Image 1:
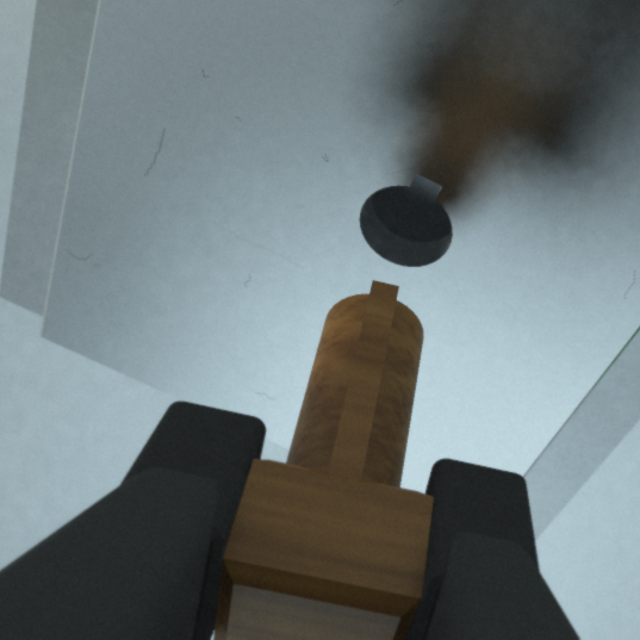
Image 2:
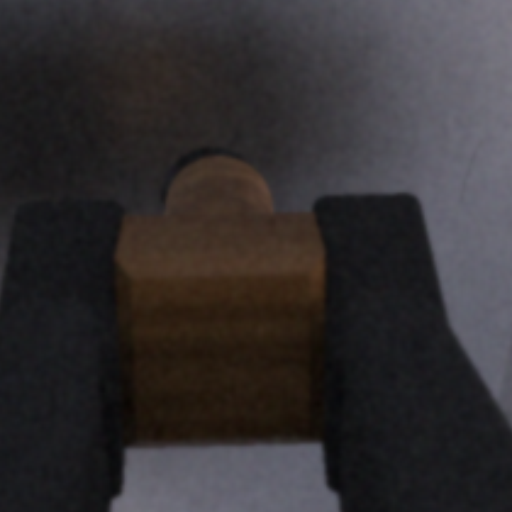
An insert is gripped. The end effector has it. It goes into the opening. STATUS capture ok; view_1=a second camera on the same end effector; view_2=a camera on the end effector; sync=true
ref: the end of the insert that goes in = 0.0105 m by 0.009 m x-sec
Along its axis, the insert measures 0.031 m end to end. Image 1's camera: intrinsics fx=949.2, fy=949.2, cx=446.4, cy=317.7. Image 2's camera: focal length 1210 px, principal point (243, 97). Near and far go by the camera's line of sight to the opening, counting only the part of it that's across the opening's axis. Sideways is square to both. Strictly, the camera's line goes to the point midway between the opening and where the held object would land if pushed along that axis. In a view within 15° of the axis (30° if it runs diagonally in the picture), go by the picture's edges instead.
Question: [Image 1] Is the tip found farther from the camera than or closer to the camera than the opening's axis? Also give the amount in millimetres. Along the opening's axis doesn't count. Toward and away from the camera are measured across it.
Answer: Farther, 3 mm
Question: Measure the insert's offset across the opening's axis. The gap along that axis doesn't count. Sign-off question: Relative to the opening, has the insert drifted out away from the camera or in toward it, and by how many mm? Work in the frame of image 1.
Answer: Out away from the camera, 3 mm
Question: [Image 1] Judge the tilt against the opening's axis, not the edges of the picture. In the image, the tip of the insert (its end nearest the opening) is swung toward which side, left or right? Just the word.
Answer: left
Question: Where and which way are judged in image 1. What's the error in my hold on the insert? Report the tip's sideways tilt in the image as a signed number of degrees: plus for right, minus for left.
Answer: -8°
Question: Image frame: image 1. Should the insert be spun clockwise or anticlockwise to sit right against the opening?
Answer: clockwise
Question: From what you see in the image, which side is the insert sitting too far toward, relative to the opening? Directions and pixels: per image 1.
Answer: The right
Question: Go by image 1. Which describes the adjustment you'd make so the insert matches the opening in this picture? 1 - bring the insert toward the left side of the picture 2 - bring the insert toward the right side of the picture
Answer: 1
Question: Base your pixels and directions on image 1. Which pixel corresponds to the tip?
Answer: (374, 329)
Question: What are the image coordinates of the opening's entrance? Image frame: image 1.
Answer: (405, 227)
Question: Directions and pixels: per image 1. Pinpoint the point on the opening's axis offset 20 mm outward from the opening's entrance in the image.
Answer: (347, 358)
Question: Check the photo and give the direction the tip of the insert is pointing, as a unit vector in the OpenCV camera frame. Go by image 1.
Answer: [0.09, -0.66, 0.74]
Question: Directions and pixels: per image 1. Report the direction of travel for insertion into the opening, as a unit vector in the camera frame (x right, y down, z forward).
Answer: [0.21, -0.61, 0.77]
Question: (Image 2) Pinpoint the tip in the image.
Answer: (218, 206)
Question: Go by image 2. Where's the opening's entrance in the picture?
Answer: (210, 194)
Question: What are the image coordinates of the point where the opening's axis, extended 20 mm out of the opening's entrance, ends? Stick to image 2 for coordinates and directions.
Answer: (242, 272)
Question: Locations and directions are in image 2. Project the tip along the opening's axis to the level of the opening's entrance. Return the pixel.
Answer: (201, 164)
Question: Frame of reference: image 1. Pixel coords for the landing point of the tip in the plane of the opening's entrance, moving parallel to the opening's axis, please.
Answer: (407, 253)
